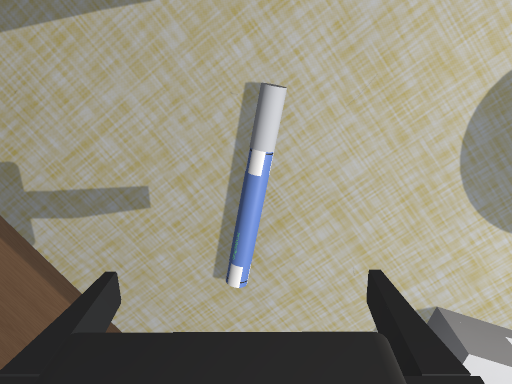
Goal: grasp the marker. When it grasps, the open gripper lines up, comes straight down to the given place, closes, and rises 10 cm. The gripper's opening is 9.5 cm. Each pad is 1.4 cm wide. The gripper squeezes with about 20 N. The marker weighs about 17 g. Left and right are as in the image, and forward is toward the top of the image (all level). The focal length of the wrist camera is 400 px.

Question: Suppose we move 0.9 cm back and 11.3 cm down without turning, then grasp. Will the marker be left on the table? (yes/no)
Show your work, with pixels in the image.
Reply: Open fingertips: [180, 203] and [324, 201]
Their height above the table: 1.4 cm
Way in: clear.
The fingers overlap it by 0.2 cm from their tips.
They meet a corner or a slope.
That's too steep for friction to hold.
Answer: yes

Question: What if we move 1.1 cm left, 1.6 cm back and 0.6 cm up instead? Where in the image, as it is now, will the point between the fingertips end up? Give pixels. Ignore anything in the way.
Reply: [214, 330]

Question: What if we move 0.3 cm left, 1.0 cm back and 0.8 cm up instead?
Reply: [234, 322]

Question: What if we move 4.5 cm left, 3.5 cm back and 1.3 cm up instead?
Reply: [123, 381]

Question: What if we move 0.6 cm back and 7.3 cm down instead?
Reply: [249, 222]

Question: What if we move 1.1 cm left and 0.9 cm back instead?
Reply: [214, 306]

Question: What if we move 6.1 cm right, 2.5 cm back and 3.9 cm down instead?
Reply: [371, 287]
